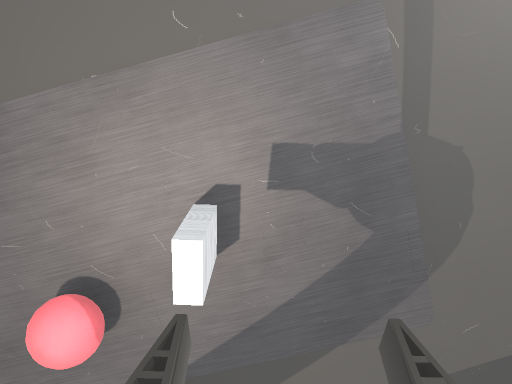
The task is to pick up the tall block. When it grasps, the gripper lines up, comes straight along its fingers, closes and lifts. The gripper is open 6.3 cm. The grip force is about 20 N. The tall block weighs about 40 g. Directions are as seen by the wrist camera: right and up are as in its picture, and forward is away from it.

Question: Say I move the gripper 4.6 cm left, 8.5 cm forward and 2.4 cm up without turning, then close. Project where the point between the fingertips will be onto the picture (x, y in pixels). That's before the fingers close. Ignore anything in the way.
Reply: [190, 229]

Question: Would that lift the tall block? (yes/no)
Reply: yes

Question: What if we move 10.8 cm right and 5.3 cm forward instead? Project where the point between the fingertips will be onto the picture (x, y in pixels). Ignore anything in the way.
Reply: [506, 288]

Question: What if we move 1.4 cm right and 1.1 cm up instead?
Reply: [329, 298]

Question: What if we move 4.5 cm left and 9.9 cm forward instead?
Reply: [195, 268]

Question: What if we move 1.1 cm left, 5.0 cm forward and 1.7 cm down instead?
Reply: [253, 326]

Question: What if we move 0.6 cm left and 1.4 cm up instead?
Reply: [268, 288]

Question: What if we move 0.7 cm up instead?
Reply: [286, 309]
